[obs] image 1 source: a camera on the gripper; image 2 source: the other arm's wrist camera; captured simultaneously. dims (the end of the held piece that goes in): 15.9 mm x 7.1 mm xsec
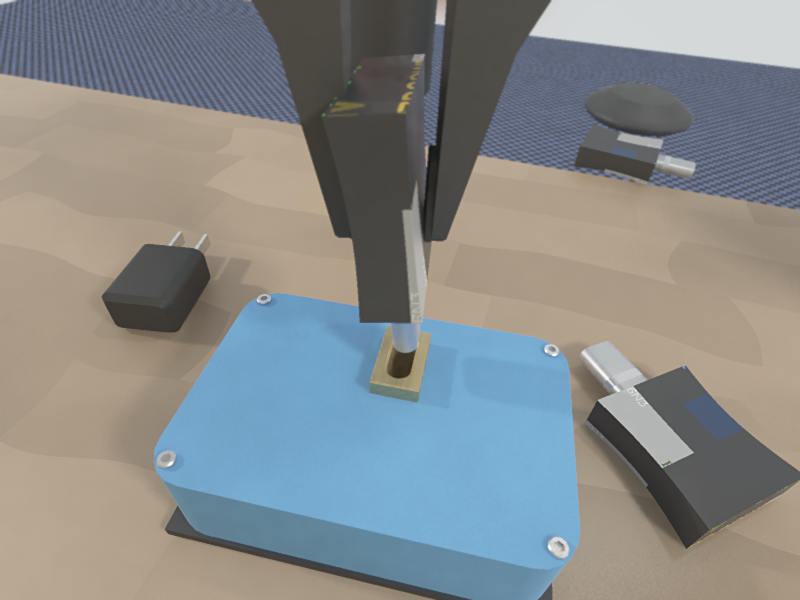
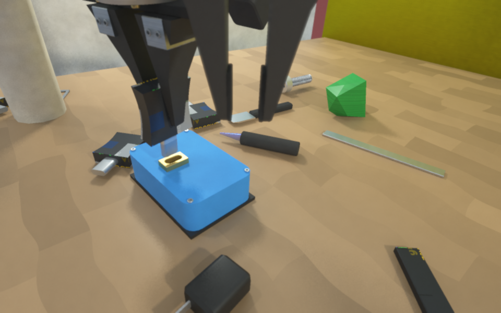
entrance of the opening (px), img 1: [402, 355]
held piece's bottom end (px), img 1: [407, 334]
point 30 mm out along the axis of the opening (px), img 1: [407, 280]
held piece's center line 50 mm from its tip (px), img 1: [390, 174]
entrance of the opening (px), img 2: [173, 159]
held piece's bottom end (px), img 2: [169, 152]
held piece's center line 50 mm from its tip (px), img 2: [164, 105]
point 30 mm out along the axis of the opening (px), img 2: [169, 130]
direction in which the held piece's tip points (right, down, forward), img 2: [-0.11, 0.74, 0.66]
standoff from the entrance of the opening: 7.3 mm
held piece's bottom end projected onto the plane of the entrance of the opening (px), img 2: [170, 159]
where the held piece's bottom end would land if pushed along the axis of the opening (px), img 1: [406, 350]

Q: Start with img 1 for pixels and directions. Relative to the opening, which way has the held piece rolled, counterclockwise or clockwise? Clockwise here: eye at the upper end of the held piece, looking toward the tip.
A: counterclockwise

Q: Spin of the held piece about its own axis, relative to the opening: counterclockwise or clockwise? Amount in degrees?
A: counterclockwise, 5°

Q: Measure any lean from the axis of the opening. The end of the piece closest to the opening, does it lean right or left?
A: It leans right.

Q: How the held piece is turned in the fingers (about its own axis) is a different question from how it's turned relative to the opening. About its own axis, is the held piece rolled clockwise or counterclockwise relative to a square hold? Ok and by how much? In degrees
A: clockwise, 7°

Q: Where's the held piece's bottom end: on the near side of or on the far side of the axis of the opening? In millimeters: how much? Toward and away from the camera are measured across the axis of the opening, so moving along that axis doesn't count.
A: far side, 2.1 mm

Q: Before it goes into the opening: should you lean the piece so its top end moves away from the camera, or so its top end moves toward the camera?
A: toward

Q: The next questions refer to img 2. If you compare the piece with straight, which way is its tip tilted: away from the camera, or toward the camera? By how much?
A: Away from the camera, 9 degrees

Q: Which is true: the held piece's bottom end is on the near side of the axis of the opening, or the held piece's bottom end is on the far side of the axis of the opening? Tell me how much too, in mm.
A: near side, 0.3 mm
